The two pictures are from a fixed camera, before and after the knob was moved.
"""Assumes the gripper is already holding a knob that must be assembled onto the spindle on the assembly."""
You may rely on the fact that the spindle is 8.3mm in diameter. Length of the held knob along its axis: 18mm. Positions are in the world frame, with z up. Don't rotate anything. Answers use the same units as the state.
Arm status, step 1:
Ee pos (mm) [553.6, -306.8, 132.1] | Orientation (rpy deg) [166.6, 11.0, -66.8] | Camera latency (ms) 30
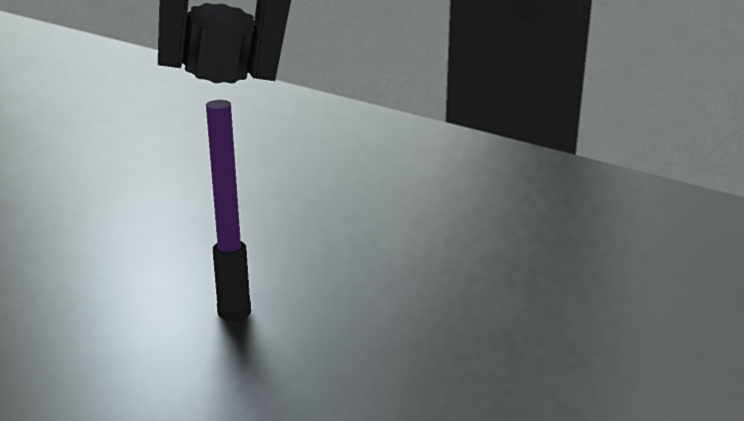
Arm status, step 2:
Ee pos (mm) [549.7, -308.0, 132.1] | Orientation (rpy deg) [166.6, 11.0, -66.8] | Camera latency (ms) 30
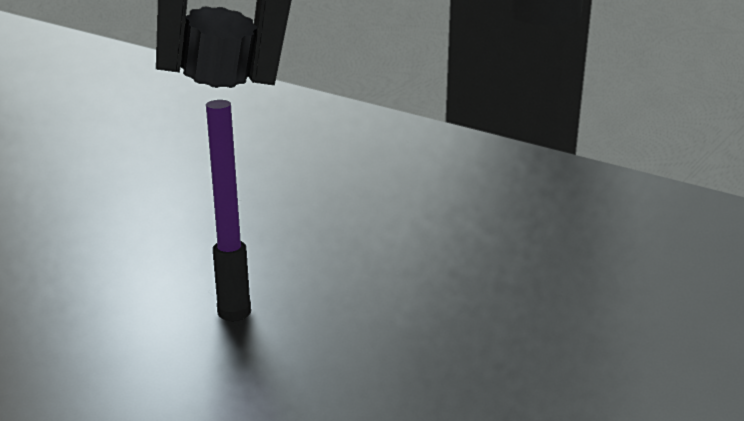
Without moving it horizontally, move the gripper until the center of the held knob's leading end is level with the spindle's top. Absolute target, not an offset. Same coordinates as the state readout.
[549.7, -308.0, 122.2]

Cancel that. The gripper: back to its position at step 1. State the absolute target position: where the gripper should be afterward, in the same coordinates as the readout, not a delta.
[553.6, -306.8, 132.1]
